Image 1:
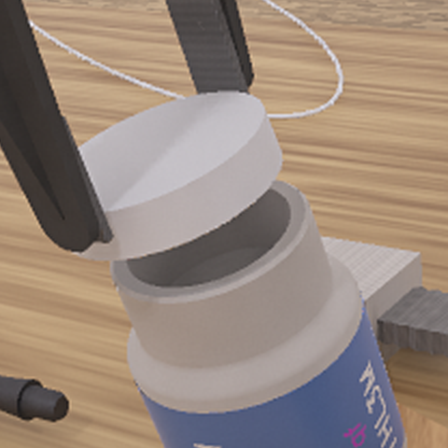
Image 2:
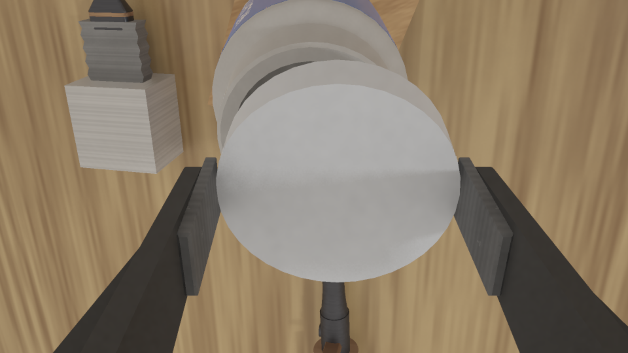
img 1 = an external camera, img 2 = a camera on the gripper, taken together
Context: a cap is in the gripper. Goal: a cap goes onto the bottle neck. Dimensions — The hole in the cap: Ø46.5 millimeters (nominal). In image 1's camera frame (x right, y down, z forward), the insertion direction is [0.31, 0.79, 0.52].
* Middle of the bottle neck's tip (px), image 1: [207, 233]
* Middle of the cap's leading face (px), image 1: [172, 196]
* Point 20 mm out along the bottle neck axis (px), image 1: [178, 157]
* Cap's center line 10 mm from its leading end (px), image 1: [155, 155]
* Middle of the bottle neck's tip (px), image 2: [312, 137]
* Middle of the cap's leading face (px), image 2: [336, 164]
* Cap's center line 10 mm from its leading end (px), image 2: [337, 191]
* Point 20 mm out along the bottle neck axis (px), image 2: [313, 177]
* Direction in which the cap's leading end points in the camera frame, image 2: [0.04, -0.56, 0.83]
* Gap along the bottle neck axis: 13.6 mm
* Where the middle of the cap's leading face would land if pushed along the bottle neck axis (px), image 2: [333, 138]
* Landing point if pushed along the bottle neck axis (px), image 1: [193, 248]

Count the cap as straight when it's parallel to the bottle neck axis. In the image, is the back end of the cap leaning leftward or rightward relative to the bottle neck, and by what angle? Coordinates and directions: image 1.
Leftward, 2°

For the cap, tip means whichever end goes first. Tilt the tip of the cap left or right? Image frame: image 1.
Left

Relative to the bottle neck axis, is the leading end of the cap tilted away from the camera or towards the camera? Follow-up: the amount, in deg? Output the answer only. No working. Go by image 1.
Towards, 6°

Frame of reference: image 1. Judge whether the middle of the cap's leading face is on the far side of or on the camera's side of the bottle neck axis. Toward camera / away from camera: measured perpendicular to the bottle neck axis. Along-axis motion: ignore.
Camera's side

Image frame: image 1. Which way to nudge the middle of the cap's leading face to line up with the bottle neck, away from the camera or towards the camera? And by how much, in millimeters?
Away, 3.3 mm

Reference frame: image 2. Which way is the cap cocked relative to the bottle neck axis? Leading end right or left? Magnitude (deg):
Right, 3°

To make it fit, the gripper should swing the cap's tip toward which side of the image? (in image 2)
Left
